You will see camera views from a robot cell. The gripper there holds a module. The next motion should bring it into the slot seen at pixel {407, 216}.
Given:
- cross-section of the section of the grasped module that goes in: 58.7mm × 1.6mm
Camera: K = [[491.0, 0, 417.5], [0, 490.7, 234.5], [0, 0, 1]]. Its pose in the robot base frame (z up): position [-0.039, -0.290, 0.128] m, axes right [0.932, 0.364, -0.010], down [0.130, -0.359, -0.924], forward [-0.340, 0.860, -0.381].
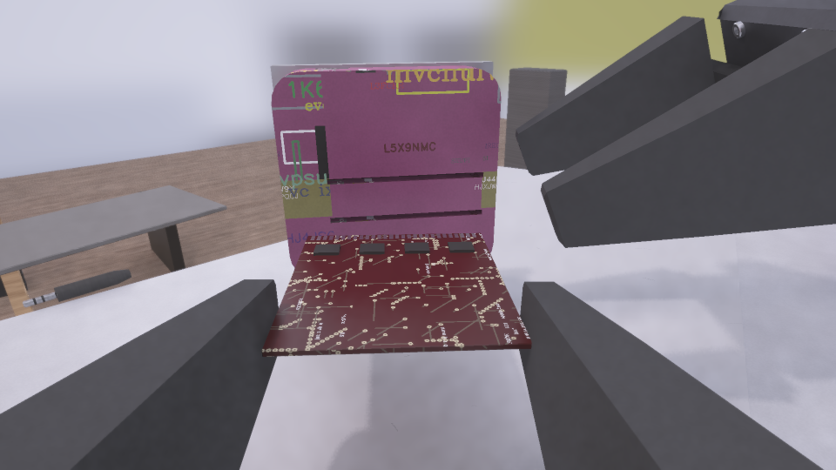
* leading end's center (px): (395, 236)
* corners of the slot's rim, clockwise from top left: (331, 217), (480, 209), (480, 214), (331, 223)
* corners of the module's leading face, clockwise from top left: (310, 235), (477, 232), (477, 237), (311, 240)
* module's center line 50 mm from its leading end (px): (397, 312)
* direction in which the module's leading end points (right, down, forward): [-0.06, -0.37, 0.93]
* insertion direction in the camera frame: [-0.13, -0.38, 0.92]
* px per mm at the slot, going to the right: 2.6
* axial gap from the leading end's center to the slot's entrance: 23.6 mm
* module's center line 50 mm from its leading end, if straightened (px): (413, 313)
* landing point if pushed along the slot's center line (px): (389, 213)

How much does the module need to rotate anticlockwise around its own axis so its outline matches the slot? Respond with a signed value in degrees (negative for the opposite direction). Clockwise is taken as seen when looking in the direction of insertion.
1

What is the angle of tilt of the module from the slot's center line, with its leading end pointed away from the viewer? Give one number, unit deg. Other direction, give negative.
1

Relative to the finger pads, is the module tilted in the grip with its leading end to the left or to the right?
left

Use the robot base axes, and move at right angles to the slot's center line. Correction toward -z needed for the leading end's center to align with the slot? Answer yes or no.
yes

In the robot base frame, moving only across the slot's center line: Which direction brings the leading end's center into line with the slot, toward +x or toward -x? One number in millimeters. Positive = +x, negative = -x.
6.1

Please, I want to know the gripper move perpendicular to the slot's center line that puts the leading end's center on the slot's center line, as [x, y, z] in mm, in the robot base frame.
[6.1, 3.4, -1.7]

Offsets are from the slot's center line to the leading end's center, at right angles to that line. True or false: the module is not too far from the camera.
True

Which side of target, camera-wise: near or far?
Near.

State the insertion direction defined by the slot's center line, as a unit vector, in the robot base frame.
[-0.49, 0.87, 0.00]
